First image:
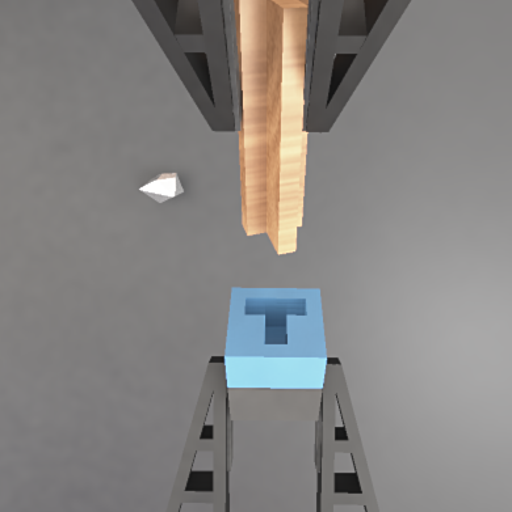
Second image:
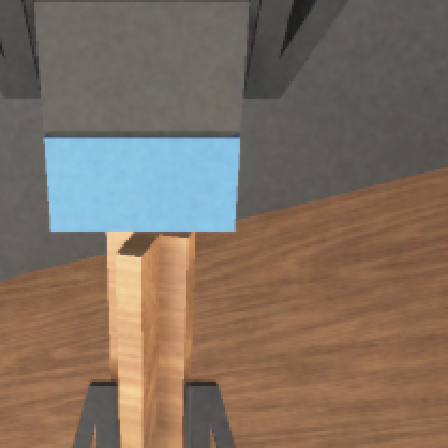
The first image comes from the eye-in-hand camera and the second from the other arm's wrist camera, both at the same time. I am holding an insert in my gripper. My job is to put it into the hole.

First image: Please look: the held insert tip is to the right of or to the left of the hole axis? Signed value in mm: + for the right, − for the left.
0.0
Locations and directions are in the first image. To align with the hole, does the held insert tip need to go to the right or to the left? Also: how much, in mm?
0.0 mm
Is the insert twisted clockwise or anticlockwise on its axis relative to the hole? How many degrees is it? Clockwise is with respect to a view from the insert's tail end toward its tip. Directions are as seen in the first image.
18° anticlockwise
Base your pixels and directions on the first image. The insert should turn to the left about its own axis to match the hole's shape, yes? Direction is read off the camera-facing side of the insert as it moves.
yes
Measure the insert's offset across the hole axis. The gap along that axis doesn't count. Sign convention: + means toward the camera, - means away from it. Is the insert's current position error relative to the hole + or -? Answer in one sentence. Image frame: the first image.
The error is -.
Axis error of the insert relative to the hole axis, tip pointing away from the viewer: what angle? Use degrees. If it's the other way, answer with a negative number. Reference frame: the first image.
0
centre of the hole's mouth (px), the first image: (275, 320)
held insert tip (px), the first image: (277, 235)
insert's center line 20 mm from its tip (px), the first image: (279, 156)
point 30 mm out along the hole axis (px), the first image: (278, 207)
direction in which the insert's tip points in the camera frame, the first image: [-0.01, 0.73, 0.68]
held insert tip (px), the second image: (142, 238)
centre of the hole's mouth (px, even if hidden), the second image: (143, 198)
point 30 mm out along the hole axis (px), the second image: (143, 389)
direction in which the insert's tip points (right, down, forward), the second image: [0.00, -0.85, -0.53]
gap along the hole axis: 12.3 mm
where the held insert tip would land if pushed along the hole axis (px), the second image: (142, 160)
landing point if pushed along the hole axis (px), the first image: (276, 275)
